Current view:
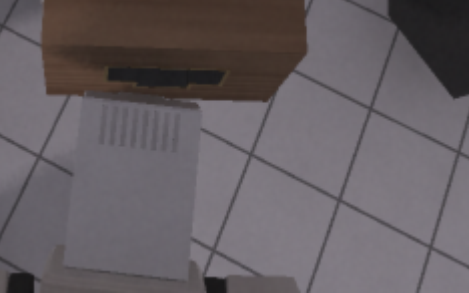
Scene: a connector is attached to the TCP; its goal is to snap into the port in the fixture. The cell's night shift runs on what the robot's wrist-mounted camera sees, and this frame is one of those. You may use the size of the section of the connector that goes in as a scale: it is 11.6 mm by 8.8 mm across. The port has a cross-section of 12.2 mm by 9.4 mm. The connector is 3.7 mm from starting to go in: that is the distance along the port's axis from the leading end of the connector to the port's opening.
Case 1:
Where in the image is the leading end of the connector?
(142, 99)

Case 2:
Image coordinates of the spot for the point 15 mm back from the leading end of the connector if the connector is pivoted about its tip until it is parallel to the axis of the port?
(138, 272)

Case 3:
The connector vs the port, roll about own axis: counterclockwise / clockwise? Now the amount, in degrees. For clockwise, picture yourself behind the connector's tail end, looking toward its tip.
Counterclockwise, 2°

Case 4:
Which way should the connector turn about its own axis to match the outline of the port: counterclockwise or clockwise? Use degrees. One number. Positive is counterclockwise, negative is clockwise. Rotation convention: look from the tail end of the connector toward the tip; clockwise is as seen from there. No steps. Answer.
-2

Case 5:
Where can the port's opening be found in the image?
(165, 75)

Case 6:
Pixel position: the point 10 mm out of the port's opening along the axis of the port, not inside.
(164, 178)

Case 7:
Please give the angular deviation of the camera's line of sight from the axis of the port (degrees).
79°

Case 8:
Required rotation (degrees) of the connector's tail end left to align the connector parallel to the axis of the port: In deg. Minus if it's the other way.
-5

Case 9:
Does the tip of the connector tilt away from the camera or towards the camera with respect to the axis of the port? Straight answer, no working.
Towards

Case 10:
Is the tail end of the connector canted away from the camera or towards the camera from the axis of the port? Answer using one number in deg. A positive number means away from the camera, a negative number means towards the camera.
+16

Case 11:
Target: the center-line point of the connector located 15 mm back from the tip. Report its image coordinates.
(125, 266)

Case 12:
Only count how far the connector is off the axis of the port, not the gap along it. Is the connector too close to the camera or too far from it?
Too close

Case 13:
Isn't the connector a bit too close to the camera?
Yes
